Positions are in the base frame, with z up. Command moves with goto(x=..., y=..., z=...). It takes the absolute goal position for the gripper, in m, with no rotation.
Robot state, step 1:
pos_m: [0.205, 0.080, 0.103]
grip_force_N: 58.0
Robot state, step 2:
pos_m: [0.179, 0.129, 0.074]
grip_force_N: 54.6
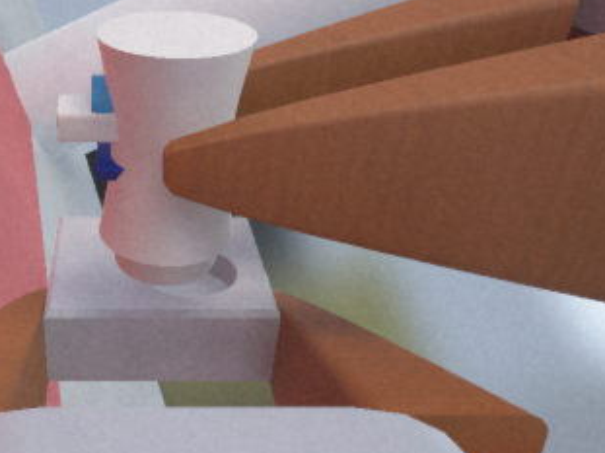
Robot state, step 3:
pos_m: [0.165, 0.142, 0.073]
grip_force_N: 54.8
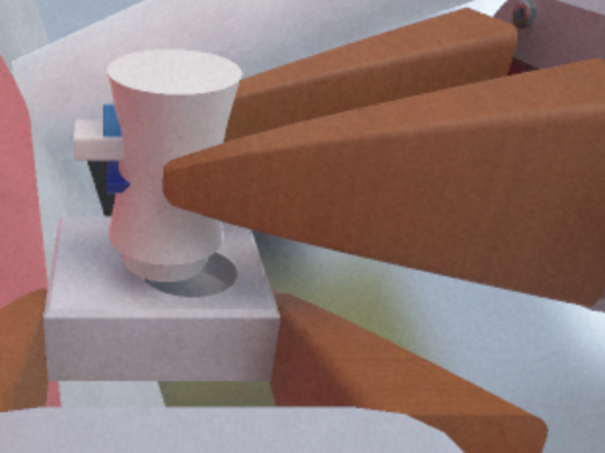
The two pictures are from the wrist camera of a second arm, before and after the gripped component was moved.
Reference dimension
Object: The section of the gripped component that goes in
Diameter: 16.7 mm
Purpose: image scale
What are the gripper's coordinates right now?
[0.165, 0.142, 0.073]

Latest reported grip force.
54.8 N

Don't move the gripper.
goto(x=0.165, y=0.142, z=0.073)
